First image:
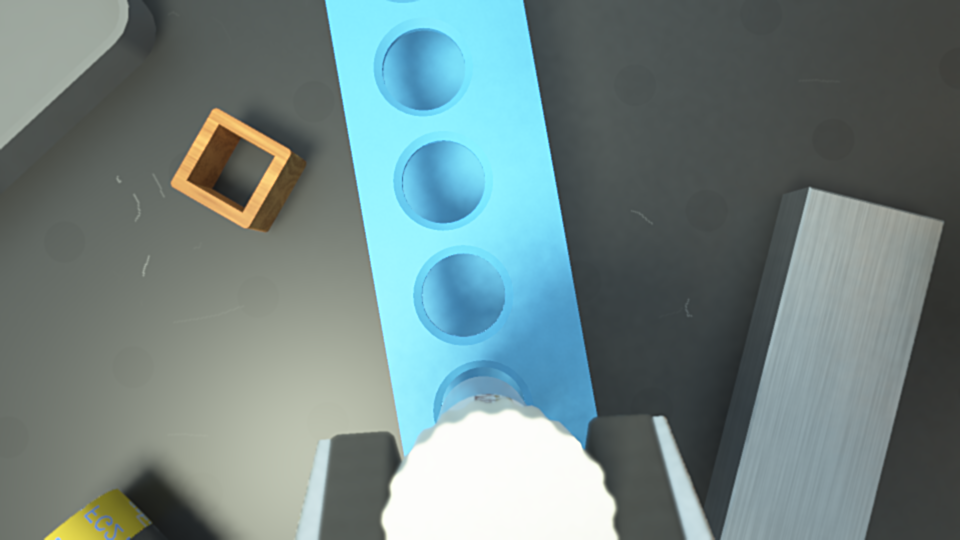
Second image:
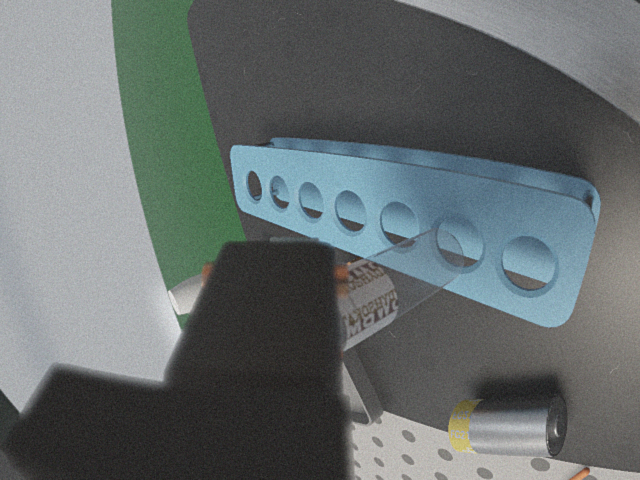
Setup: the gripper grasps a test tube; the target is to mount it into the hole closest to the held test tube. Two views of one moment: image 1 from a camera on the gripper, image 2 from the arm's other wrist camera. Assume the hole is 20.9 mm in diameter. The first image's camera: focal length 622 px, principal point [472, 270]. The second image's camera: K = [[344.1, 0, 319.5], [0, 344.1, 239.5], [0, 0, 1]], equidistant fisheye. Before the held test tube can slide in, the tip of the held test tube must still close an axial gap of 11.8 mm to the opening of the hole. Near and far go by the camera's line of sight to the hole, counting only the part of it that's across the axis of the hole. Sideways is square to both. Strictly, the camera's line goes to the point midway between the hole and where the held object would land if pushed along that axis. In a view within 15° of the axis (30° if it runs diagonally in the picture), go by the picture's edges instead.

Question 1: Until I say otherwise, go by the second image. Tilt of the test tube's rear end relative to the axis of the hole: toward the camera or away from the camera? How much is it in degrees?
Away, 1.2 degrees

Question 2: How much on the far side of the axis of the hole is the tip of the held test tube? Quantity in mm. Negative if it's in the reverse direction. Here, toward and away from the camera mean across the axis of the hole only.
0.2

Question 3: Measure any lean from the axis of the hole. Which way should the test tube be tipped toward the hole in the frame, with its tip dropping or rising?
rising
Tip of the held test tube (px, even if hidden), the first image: [483, 420]
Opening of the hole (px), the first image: [483, 410]
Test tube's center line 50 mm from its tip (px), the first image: [491, 473]
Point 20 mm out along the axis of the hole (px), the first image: [483, 430]
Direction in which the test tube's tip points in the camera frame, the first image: [-0.01, 0.08, 1.00]
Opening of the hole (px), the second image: [456, 244]
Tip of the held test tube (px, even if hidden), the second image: [441, 254]
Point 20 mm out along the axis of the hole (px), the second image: [430, 263]
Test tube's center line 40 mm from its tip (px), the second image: [363, 297]
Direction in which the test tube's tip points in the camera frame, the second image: [0.78, -0.27, 0.57]
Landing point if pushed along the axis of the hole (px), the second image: [455, 243]
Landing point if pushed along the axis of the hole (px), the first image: [483, 409]

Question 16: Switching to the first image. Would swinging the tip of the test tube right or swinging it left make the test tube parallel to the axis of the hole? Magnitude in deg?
Right, 1.1 degrees
